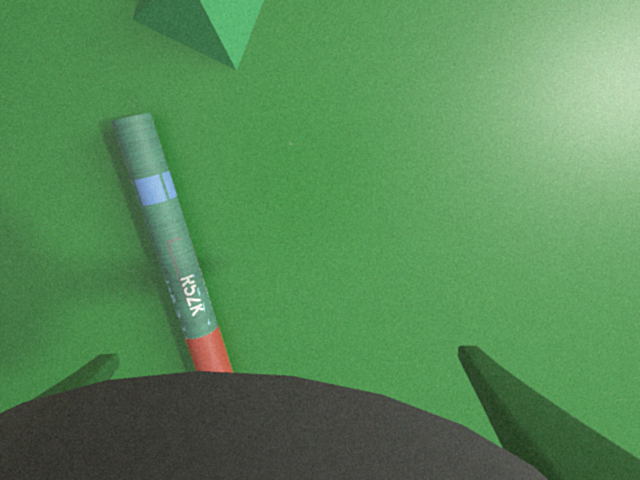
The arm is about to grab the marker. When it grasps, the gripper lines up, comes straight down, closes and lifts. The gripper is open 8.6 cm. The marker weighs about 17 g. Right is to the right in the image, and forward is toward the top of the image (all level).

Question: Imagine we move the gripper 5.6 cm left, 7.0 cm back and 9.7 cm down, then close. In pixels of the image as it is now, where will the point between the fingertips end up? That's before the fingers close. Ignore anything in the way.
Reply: (192, 376)

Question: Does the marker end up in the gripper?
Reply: Yes

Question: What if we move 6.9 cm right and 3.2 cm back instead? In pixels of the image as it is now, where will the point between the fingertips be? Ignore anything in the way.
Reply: (543, 458)

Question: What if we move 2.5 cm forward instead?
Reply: (285, 261)

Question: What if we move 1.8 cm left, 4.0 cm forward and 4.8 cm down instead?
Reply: (241, 169)
